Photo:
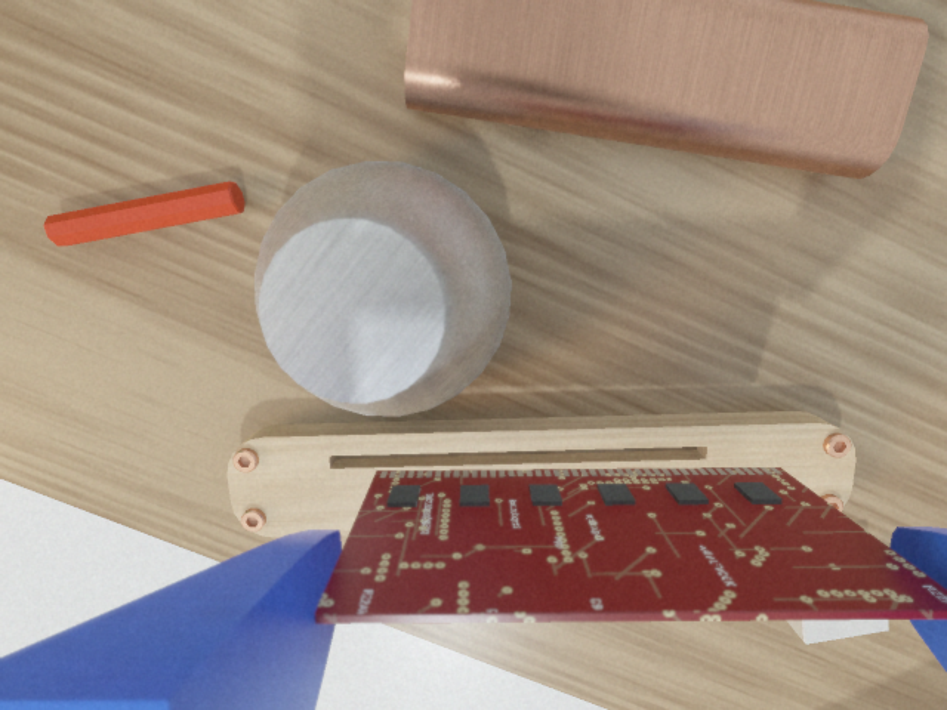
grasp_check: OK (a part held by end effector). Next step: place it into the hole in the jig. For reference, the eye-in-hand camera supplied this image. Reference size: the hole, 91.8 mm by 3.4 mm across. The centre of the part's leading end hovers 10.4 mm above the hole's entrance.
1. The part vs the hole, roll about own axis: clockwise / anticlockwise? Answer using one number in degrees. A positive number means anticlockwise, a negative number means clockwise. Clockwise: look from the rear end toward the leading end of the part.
-1

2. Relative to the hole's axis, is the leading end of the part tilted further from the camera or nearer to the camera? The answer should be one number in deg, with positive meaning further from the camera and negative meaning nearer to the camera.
1

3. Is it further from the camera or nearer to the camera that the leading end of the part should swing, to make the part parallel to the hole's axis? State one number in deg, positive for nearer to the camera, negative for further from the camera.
1

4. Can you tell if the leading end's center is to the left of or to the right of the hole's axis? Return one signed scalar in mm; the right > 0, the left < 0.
12

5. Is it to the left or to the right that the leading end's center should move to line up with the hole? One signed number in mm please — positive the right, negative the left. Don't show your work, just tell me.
-12

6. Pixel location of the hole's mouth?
(517, 457)

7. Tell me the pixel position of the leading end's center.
(577, 471)

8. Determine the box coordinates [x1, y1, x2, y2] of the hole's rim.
[331, 446, 704, 468]

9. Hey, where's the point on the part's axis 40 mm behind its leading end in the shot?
(626, 581)

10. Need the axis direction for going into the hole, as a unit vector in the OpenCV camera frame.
[0.01, -0.22, 0.98]

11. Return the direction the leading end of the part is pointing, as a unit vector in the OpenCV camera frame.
[0.00, -0.20, 0.98]

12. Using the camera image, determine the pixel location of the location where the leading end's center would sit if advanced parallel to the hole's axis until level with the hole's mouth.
(569, 453)

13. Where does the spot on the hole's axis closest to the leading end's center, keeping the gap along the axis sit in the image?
(520, 476)

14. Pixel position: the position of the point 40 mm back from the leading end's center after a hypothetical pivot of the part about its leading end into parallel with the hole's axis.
(625, 584)
